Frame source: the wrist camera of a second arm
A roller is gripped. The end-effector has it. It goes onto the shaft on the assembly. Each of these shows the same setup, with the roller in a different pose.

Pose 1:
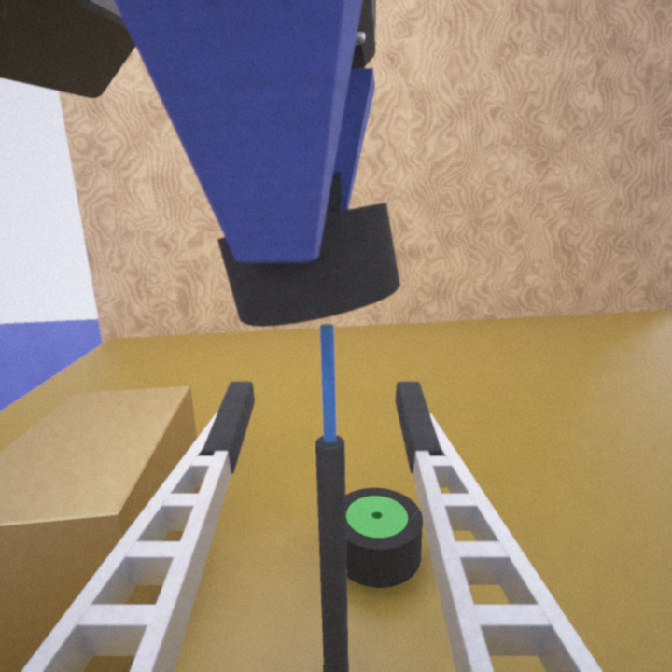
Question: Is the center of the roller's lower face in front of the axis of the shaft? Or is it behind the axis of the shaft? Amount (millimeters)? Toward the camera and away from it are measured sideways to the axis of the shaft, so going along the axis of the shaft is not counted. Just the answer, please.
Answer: behind, 1.3 mm
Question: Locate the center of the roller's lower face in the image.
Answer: (320, 302)
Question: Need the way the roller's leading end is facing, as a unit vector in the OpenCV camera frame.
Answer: [0.21, 0.94, 0.26]

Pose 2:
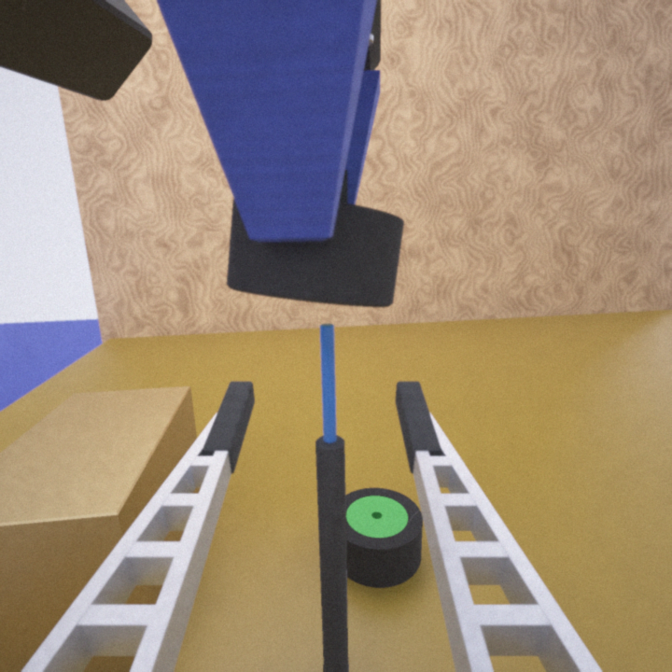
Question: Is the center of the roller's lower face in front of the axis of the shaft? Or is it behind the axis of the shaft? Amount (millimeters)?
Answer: behind, 0.5 mm
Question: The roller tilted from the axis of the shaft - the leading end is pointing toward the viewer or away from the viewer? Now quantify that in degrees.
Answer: toward, 6°
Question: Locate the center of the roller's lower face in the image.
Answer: (310, 296)
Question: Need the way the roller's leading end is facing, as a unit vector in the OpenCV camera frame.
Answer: [-0.12, 0.98, 0.15]

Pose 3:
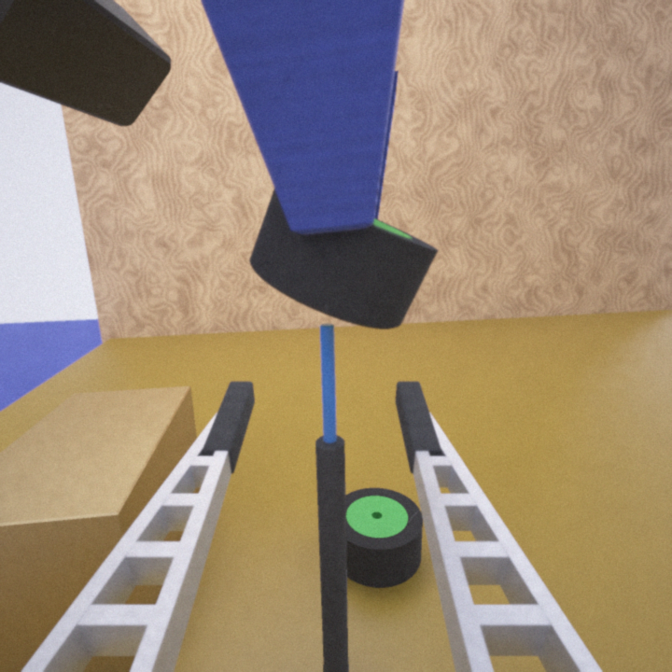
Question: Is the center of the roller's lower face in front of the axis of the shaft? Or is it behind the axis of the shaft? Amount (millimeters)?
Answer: behind, 2.0 mm
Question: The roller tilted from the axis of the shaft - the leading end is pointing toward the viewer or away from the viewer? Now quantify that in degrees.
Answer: away, 6°
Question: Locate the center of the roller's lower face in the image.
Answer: (326, 290)
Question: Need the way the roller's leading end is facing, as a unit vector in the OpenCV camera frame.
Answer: [-0.39, 0.86, 0.32]

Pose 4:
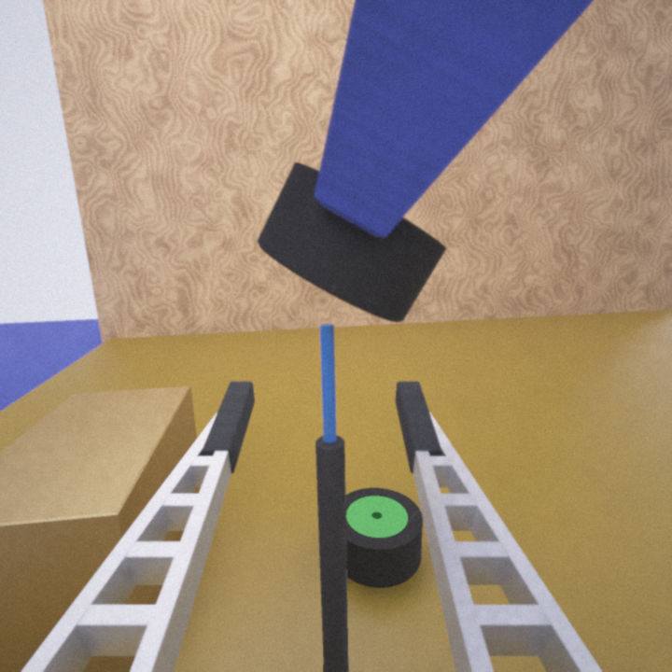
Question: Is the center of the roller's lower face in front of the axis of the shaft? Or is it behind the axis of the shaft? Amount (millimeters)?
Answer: behind, 1.6 mm
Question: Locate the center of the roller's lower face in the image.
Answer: (331, 281)
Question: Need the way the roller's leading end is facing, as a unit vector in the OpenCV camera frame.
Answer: [-0.48, 0.85, 0.23]

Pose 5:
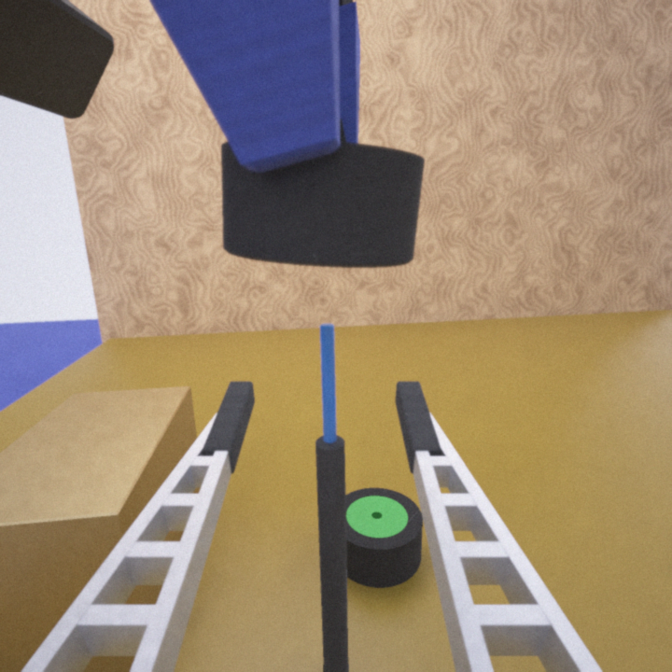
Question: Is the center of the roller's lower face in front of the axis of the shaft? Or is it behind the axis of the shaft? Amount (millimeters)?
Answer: in front, 10.0 mm
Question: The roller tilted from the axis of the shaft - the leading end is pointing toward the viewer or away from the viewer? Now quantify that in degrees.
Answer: away, 2°
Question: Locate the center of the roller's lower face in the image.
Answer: (319, 254)
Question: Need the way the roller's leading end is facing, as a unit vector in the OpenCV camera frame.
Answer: [-0.06, 0.95, 0.29]

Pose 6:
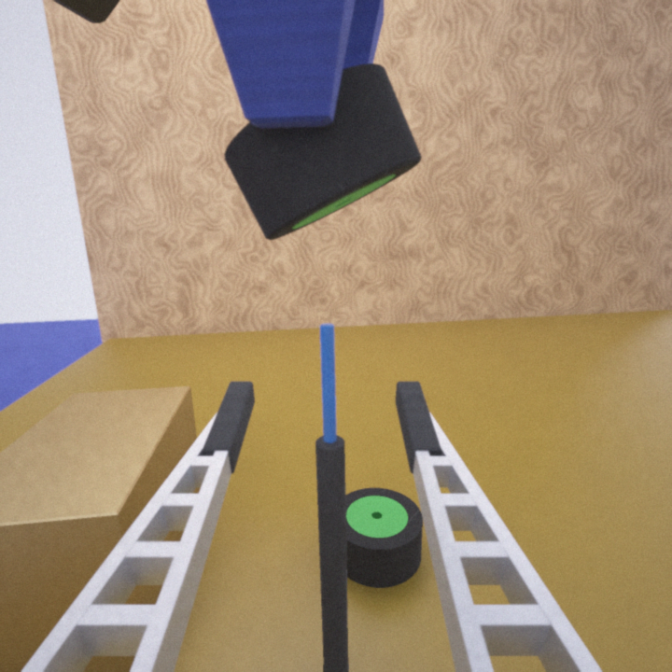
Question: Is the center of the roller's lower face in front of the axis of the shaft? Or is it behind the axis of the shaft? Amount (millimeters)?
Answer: behind, 2.4 mm
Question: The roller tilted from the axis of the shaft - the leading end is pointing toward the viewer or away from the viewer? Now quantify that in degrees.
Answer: toward, 2°
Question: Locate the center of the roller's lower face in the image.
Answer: (343, 202)
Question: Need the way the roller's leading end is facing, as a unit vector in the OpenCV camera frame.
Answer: [0.44, 0.87, 0.21]

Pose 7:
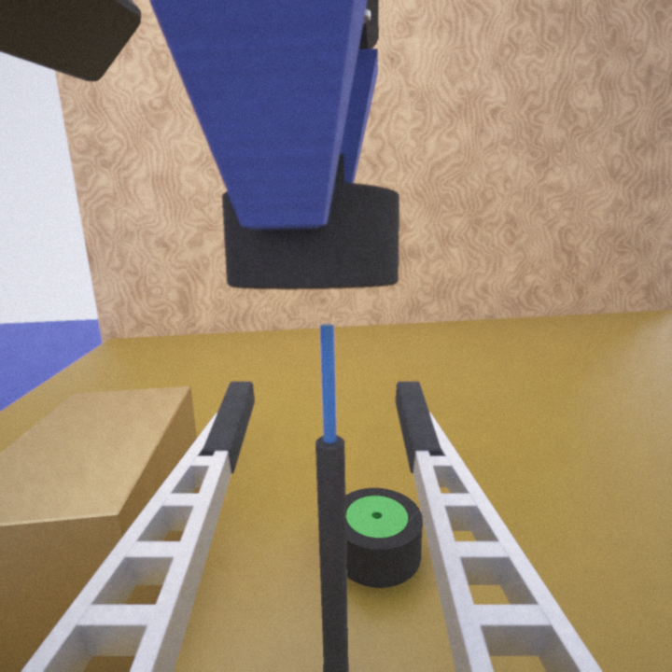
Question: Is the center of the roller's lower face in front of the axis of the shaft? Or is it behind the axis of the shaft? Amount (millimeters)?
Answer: in front, 1.4 mm
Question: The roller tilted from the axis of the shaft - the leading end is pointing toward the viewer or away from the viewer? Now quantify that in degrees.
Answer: toward, 5°
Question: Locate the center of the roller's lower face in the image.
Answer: (313, 284)
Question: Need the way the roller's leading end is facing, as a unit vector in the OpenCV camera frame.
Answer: [0.01, 0.99, 0.17]

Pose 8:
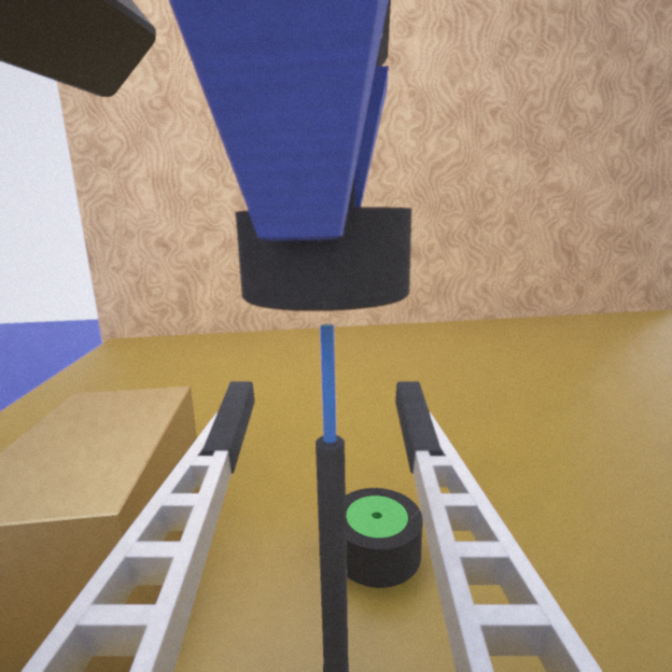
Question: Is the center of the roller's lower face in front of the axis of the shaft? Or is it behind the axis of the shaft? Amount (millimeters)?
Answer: 0.0 mm
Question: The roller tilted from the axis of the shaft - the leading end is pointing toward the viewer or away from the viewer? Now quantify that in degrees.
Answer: 0°
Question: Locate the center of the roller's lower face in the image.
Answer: (326, 295)
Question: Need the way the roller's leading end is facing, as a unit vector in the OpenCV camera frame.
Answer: [0.02, 0.97, 0.26]
